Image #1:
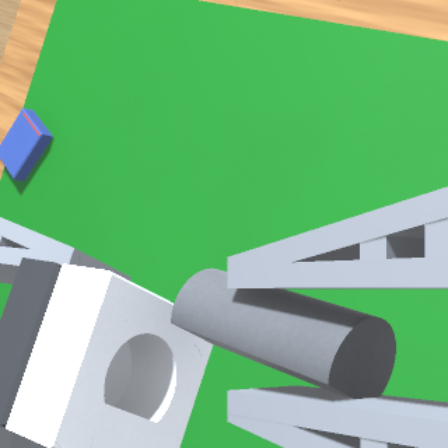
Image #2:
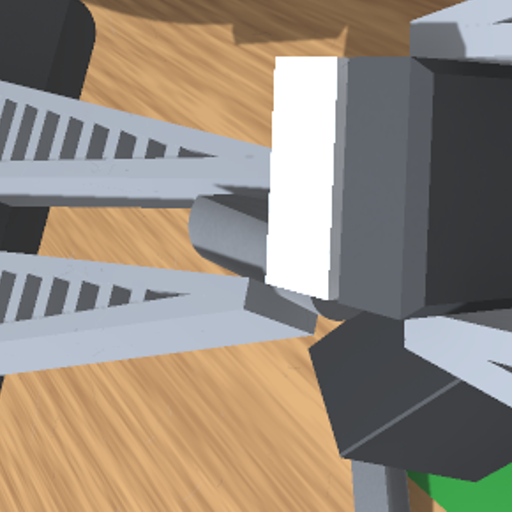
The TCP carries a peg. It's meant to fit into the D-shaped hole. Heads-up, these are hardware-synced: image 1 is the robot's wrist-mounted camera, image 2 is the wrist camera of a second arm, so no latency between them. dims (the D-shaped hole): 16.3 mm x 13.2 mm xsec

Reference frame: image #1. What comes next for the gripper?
Tilt the peg's back end 7 degrees up in the image, pivoting on its tip. Move the peg 14 mm down in the image and 6 mm toward the camera. Then push it straight in.
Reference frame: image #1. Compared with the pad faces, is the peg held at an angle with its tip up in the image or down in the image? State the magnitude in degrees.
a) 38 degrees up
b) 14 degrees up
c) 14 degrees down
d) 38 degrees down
b
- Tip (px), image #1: [203, 311]
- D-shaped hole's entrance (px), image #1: [141, 383]
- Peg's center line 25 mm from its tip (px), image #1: [341, 361]
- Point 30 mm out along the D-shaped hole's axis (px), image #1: [309, 434]
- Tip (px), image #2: [348, 271]
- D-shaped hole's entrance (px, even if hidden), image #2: [350, 170]
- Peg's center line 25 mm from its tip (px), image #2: [236, 223]
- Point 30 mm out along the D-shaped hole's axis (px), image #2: [211, 153]
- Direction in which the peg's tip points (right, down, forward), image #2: [0.50, 0.13, -0.86]
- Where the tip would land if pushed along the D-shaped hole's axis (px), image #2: [368, 276]
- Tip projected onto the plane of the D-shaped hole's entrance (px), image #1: [185, 307]
